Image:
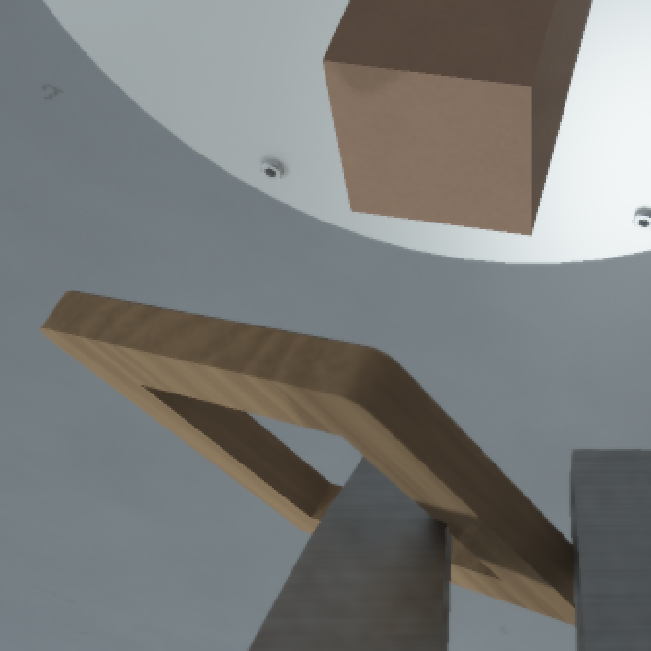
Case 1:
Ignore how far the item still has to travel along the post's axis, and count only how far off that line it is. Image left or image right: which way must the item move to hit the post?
Image left
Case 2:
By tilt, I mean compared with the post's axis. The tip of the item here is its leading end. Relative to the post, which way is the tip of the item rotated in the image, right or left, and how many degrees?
Right, 10.9 degrees
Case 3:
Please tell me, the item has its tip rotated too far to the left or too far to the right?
Too far to the right.
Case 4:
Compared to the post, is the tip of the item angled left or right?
Right.
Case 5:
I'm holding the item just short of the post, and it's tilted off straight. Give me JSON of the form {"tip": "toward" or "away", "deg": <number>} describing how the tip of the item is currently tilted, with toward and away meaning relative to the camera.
{"tip": "toward", "deg": 15.5}
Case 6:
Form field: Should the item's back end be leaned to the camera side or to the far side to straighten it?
The back end should be leaned 15.5° to the camera side.
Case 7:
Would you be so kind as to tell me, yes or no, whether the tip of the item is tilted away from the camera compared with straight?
No
